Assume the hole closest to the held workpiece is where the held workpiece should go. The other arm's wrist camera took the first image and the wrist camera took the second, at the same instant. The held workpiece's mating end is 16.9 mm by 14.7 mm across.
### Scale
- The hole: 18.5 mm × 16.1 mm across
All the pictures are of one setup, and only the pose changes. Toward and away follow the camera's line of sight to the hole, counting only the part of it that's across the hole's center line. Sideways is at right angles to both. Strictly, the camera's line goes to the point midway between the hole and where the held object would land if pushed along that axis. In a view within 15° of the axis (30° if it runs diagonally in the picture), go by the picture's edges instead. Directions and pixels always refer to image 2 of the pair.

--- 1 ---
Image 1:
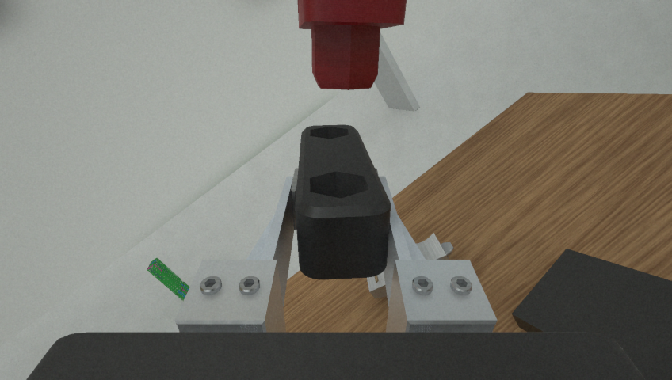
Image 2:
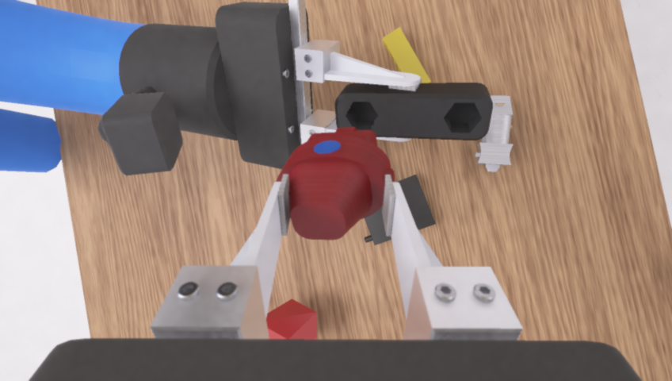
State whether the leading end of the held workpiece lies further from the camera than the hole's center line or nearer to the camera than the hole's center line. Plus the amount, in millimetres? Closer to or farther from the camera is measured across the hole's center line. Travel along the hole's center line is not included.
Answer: further, 1.8 mm
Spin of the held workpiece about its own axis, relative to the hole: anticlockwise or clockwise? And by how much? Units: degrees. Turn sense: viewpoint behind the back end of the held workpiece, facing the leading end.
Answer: anticlockwise, 4°
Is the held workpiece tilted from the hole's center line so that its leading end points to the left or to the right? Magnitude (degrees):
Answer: left, 3°
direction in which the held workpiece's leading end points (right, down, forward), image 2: [0.19, -0.57, 0.80]

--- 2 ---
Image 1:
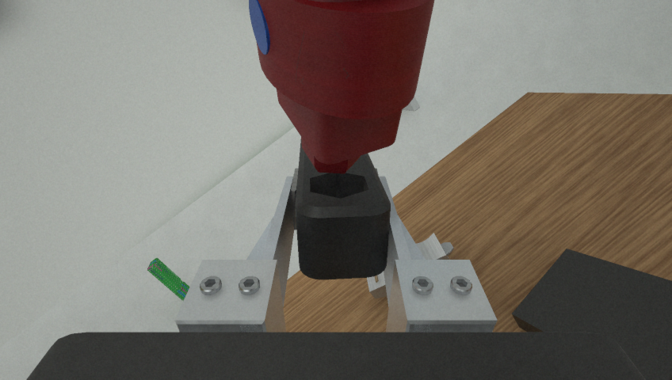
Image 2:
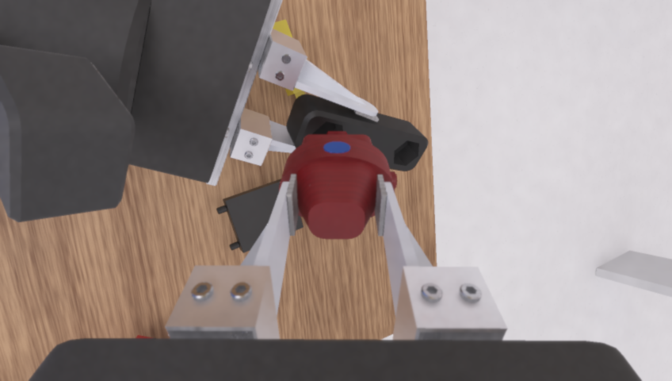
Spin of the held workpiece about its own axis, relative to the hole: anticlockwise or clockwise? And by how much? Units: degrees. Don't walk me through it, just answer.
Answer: anticlockwise, 22°
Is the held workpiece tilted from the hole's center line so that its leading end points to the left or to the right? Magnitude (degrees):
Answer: right, 13°
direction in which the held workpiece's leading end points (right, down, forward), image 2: [0.00, -0.53, 0.85]

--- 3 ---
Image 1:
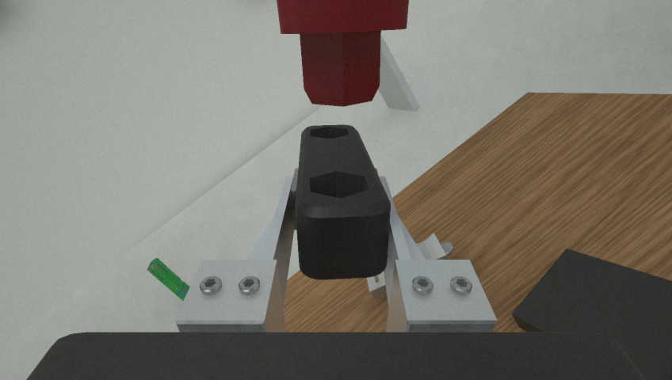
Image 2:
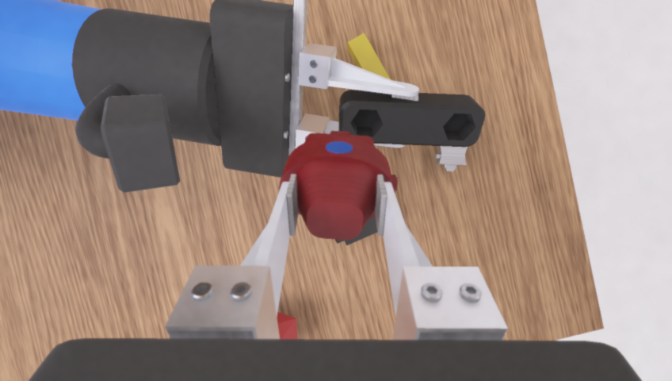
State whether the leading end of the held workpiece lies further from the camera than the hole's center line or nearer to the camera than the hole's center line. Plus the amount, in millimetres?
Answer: nearer, 2.8 mm
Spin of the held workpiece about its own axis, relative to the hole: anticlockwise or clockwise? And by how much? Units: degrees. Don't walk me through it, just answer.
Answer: 0°
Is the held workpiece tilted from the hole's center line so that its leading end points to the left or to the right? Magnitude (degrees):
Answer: right, 2°
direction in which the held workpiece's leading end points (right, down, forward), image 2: [0.04, -0.53, 0.84]
